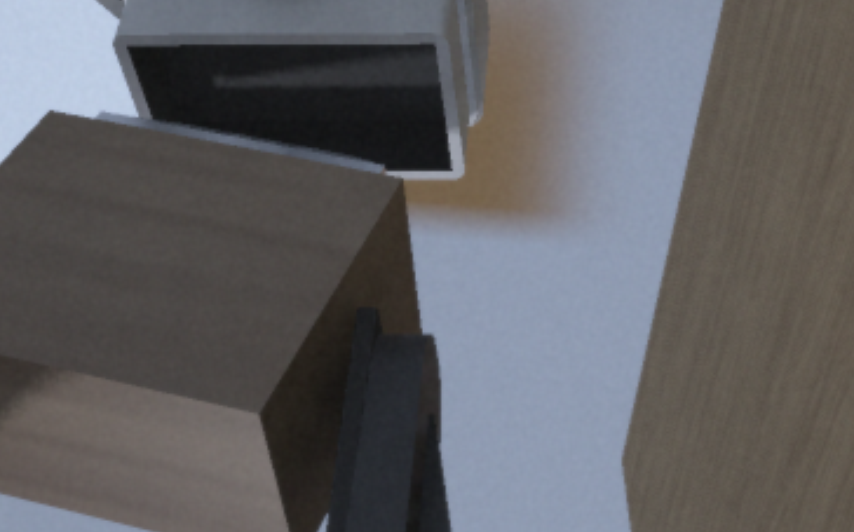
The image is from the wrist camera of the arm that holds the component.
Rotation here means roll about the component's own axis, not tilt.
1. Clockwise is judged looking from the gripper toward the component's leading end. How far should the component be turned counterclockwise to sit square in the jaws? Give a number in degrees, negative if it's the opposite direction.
1
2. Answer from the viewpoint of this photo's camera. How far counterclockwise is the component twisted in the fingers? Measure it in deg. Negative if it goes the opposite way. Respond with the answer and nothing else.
-1
